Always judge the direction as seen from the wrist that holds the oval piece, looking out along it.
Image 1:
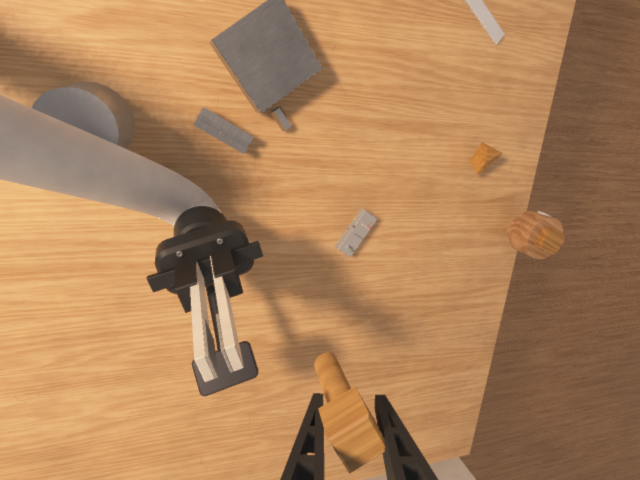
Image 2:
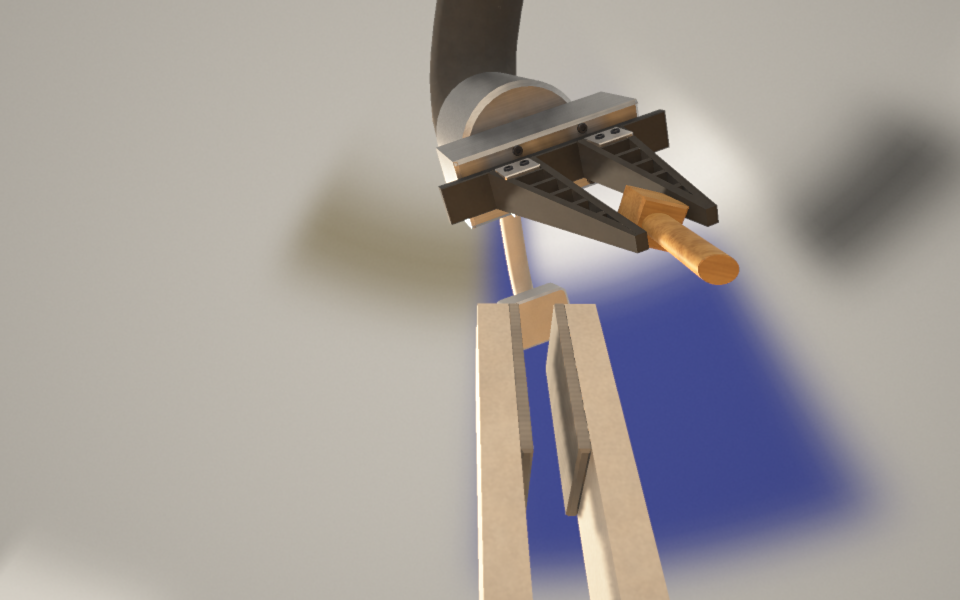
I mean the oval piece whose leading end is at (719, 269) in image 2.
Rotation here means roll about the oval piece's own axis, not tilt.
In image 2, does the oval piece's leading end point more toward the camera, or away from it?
Toward

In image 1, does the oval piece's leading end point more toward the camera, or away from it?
Away

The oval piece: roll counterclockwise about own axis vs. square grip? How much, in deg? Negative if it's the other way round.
30
